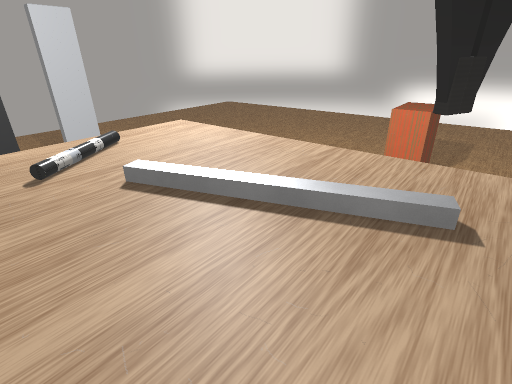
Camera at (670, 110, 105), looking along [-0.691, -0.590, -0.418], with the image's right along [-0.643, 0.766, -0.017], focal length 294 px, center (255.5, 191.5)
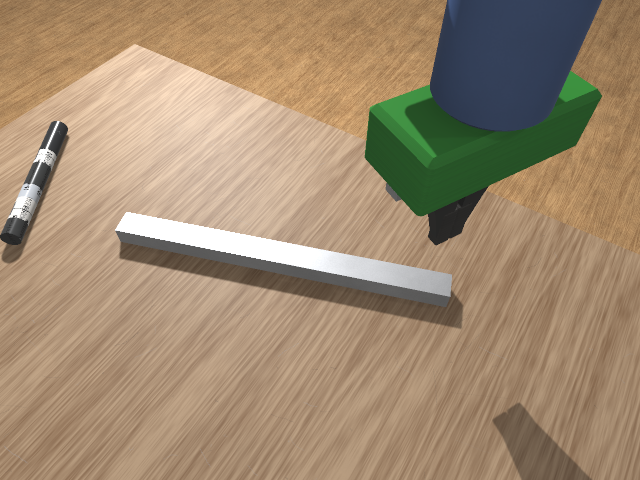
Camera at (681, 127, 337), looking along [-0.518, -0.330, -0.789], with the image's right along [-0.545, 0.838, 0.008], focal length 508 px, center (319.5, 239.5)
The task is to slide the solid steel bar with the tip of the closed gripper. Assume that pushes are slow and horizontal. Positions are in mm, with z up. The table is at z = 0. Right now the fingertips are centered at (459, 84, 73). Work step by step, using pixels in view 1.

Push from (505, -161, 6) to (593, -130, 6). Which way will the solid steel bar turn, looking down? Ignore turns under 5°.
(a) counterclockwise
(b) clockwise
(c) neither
Center of mass: (264, 187)
Path: (162, 160) to (91, 196)
Looking along the push, its line passes 128 mm right of the center of mass.
Pushing on the right turns it counterclockwise.
Answer: a
